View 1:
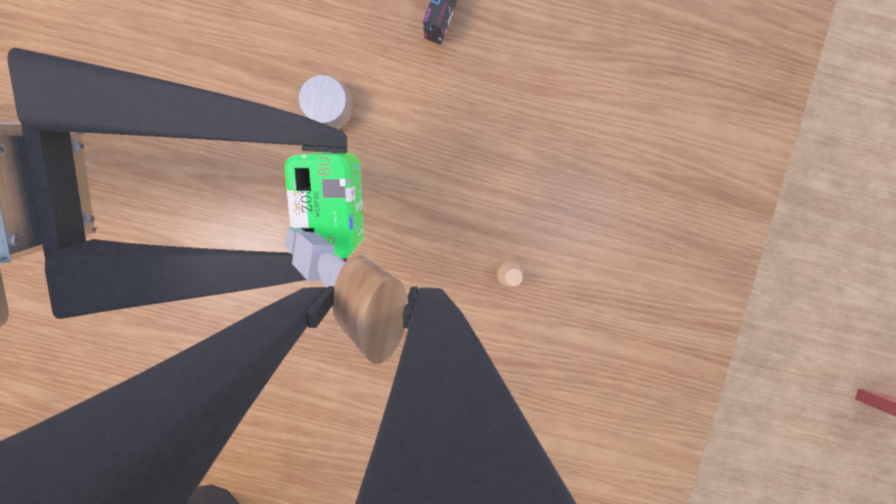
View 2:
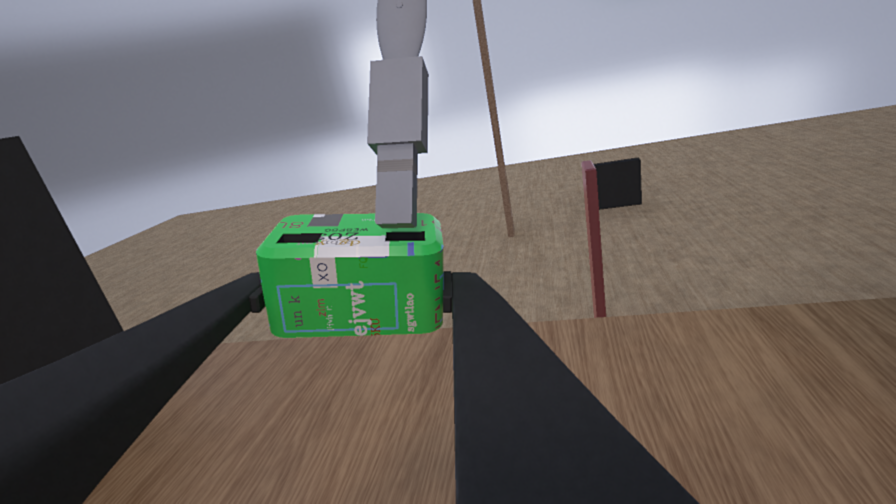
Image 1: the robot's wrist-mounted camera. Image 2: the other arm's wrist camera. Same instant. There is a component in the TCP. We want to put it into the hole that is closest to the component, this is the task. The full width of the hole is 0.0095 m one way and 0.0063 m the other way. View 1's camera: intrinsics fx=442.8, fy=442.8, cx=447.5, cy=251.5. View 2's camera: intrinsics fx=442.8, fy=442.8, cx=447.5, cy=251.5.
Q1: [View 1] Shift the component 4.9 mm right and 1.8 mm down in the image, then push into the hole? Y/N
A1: No. Tilt the component's rear end 33° left, pivoting on its tip. Twist it 13° counterclockwise, as seen from its rear end. Then make that move, and slide it straight in.
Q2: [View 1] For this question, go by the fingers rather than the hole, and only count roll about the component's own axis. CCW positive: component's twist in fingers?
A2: -14°
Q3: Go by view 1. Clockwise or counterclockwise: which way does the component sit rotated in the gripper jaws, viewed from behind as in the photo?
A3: Clockwise
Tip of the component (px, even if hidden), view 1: x=292, y=236
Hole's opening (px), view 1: x=308, y=238
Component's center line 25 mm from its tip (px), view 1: x=309, y=252
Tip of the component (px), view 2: x=396, y=225
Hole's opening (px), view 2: x=405, y=236
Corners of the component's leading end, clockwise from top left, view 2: x=376, y=223, x=410, y=222, x=415, y=227, x=382, y=228
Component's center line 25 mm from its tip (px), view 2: x=398, y=122
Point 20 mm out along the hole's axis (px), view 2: x=402, y=152
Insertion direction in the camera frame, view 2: [-0.01, 0.92, 0.40]
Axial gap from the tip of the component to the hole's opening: 4.5 mm
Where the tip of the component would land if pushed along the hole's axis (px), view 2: x=396, y=244
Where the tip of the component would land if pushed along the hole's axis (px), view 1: x=296, y=234
